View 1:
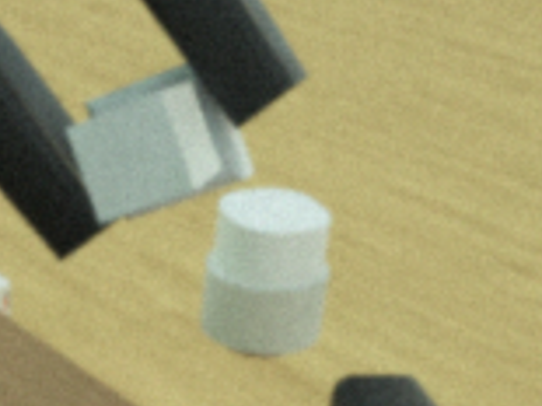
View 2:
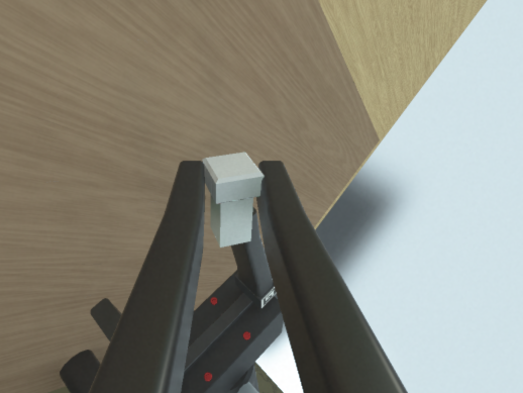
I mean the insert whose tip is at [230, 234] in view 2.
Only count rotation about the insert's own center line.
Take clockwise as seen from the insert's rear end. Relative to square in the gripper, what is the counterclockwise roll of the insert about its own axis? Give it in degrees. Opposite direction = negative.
17.2
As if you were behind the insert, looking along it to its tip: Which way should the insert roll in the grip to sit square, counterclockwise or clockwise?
Clockwise
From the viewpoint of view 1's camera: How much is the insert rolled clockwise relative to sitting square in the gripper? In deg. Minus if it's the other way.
17.2
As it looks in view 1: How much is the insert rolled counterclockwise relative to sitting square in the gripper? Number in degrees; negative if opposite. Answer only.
-17.2
